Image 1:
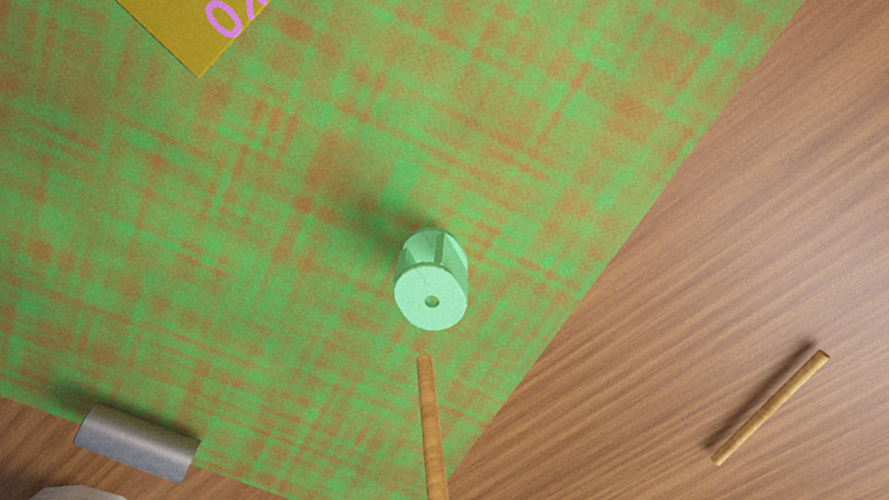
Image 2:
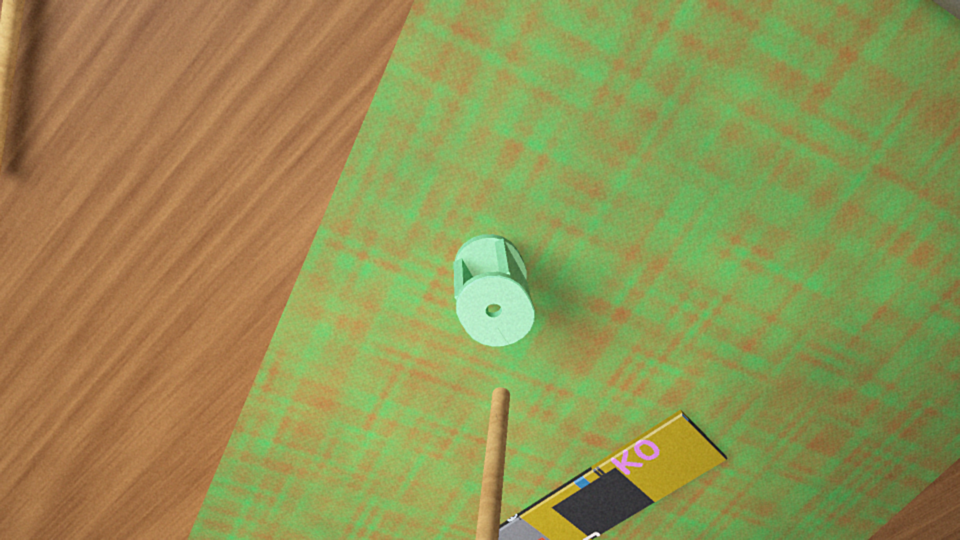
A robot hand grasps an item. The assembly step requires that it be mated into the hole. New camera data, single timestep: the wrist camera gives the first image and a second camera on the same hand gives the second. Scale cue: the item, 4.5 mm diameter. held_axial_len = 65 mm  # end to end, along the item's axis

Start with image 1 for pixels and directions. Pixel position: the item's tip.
(424, 360)
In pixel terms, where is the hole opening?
(431, 301)
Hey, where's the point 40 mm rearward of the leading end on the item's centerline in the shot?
(436, 479)
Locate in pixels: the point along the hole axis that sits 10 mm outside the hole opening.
(429, 320)
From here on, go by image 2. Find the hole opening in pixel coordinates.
(493, 310)
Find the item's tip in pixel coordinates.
(501, 394)
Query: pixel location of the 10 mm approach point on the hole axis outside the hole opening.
(495, 330)
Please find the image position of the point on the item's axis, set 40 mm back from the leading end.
(488, 521)
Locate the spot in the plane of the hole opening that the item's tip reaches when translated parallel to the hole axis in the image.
(492, 320)
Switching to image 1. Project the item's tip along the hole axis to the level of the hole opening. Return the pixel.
(432, 292)
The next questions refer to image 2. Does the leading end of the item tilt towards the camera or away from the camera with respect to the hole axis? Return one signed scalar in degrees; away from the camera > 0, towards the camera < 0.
+1.5
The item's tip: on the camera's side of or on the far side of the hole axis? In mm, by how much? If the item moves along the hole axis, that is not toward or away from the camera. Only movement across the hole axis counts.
far side, 3.4 mm
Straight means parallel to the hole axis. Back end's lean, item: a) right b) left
b
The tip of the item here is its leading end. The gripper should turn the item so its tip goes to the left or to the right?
So the tip goes to the left.
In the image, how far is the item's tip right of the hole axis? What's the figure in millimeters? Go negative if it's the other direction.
-0.5
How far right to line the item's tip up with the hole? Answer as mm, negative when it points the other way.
+0.5
